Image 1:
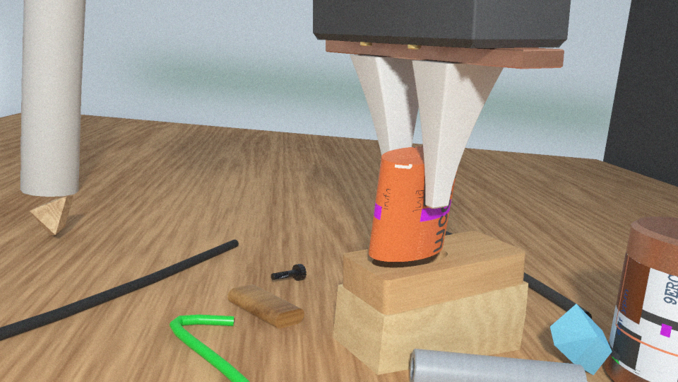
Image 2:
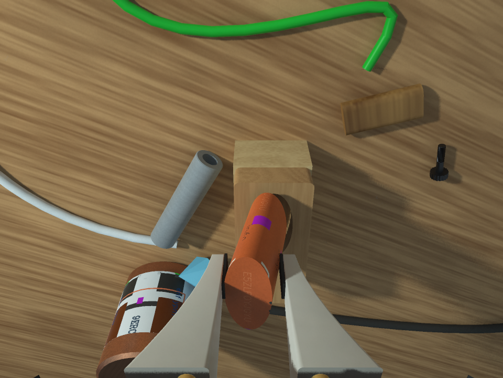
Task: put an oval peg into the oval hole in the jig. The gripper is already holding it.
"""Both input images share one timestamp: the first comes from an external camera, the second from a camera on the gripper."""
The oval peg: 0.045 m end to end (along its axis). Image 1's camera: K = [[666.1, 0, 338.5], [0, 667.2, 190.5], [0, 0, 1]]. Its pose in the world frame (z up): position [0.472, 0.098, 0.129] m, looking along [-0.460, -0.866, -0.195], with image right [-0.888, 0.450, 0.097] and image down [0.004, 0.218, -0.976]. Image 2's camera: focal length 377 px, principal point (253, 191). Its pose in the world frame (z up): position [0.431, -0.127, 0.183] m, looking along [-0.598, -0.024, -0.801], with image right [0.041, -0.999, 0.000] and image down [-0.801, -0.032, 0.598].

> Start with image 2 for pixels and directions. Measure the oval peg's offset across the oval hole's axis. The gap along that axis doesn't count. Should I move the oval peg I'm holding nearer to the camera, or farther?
I should move it farther.
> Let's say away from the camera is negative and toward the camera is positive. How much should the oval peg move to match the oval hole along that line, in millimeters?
-5 mm
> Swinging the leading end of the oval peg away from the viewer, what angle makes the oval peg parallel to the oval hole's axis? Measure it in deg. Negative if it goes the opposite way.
-1
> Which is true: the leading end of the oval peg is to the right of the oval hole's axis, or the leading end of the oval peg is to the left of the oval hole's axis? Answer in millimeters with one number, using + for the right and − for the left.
-3
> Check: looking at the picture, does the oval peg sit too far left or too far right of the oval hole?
Too far left
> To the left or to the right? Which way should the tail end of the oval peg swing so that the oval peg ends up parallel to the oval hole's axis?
Right
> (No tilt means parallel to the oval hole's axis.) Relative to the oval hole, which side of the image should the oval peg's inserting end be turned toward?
Left
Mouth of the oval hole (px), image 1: (410, 257)
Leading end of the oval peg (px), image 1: (406, 249)
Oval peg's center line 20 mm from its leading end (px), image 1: (413, 208)
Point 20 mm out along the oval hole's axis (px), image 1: (412, 215)
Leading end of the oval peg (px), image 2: (267, 226)
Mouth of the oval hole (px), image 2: (272, 227)
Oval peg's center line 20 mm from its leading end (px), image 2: (259, 253)
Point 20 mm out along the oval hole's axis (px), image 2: (274, 253)
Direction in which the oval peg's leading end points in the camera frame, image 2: [0.19, -0.50, 0.84]
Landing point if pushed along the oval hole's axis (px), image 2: (266, 219)
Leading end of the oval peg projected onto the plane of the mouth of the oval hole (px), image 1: (406, 261)
